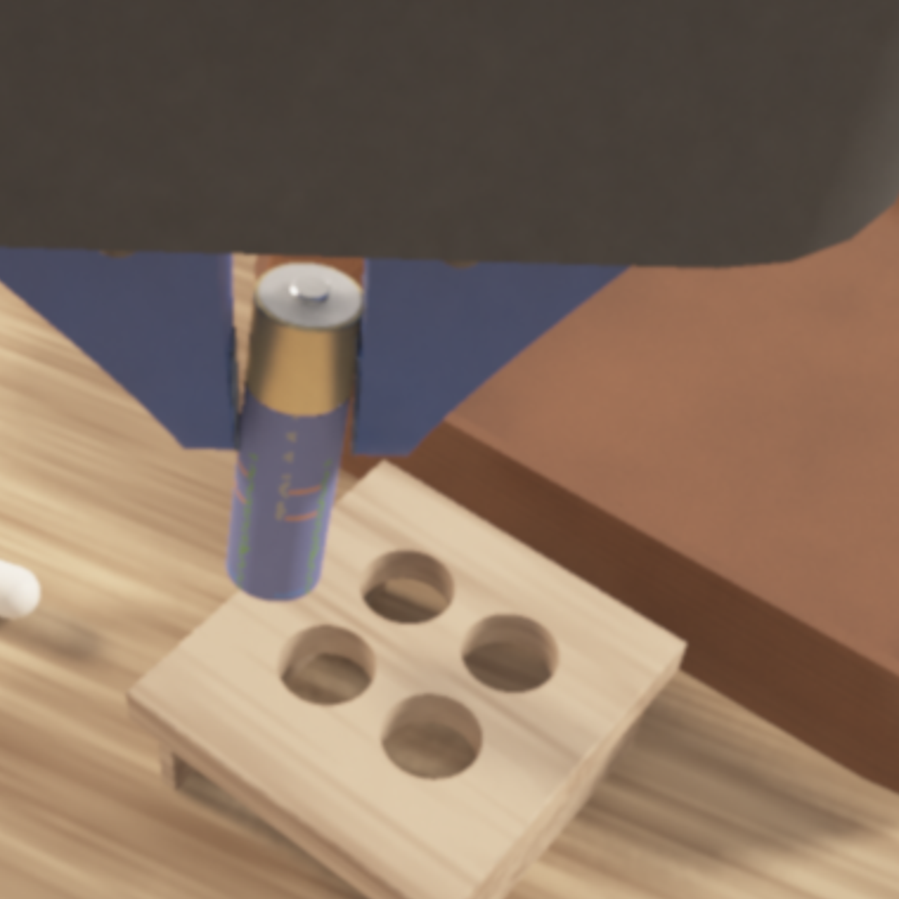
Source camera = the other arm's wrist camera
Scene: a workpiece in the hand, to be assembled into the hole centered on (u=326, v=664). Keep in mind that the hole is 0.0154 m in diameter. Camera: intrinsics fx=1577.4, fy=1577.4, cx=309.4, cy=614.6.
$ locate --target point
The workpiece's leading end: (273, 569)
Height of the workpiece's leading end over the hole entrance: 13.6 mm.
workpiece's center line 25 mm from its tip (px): (290, 443)
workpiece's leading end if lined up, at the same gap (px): (328, 610)
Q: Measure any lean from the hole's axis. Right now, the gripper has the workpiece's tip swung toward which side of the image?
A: Left
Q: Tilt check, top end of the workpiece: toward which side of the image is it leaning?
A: Right
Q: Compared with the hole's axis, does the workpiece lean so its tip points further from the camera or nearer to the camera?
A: nearer
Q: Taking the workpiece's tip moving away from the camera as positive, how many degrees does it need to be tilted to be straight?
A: 4.7°
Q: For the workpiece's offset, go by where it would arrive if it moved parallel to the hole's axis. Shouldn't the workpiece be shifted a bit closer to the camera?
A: Yes
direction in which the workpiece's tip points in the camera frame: [-0.11, 0.67, 0.74]
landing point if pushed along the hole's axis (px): (274, 624)
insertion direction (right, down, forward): [-0.01, 0.61, 0.79]
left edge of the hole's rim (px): (276, 663)
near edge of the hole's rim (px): (326, 705)
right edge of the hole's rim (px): (376, 665)
